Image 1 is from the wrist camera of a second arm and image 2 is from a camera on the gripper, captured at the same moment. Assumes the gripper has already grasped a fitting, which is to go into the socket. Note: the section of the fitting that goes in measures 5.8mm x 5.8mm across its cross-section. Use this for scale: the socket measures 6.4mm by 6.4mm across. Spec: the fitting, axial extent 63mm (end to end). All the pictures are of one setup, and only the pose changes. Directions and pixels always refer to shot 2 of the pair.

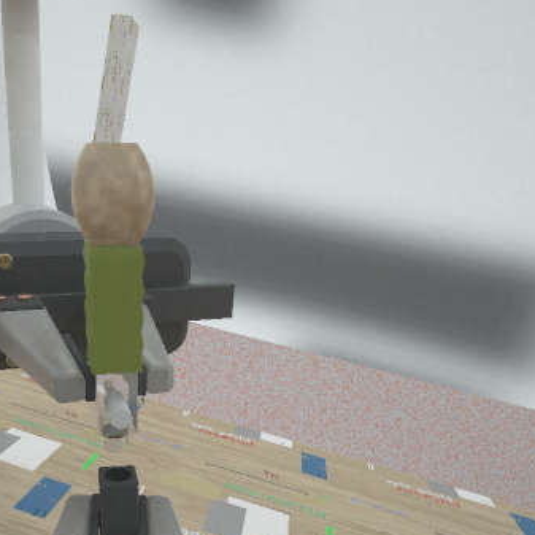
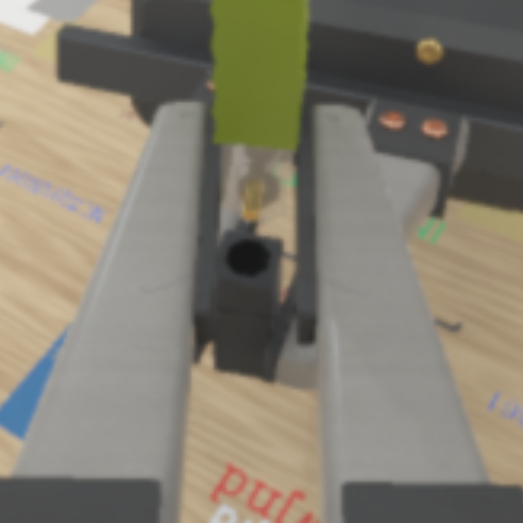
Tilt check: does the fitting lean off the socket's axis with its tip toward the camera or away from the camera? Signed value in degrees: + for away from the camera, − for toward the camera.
0
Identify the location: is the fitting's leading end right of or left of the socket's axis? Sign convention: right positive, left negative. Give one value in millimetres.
1

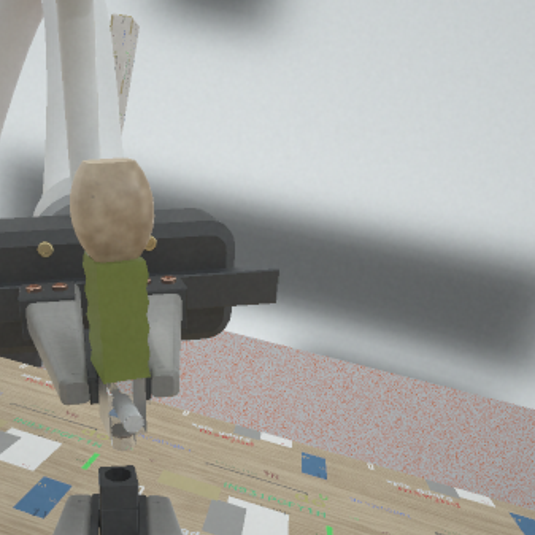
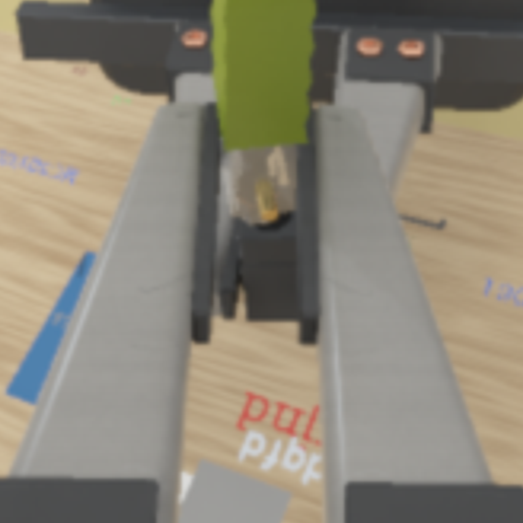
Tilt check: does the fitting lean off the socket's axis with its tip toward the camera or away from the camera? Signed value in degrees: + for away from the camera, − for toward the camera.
-4
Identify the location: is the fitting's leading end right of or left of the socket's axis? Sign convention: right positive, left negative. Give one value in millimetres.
-2

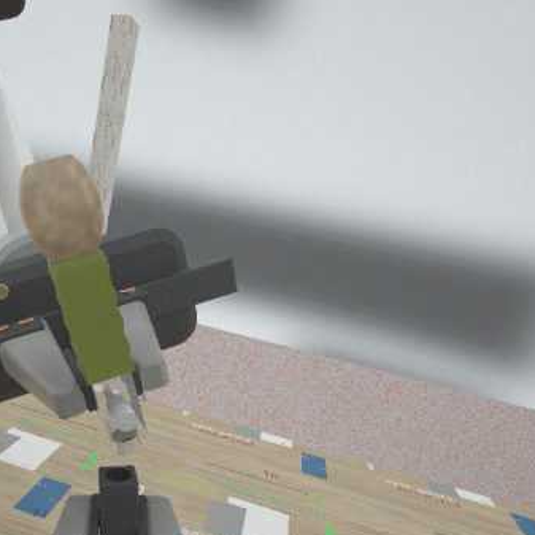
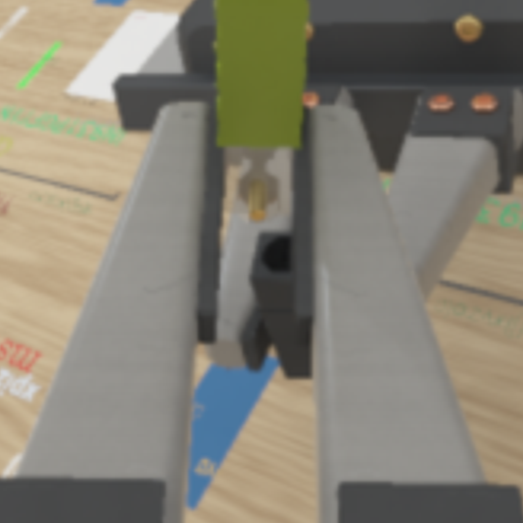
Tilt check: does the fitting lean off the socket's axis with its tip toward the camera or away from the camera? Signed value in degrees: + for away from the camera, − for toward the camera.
7
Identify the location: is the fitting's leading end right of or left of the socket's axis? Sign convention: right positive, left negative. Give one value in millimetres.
-1
